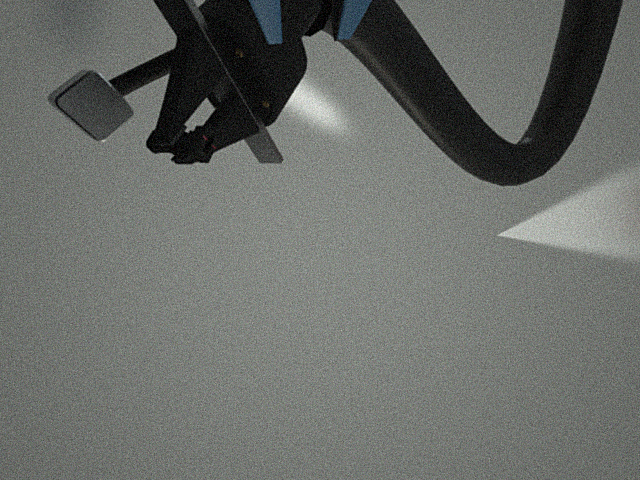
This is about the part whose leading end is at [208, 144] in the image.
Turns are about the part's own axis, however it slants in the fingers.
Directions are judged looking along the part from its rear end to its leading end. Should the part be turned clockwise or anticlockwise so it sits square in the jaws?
Anticlockwise
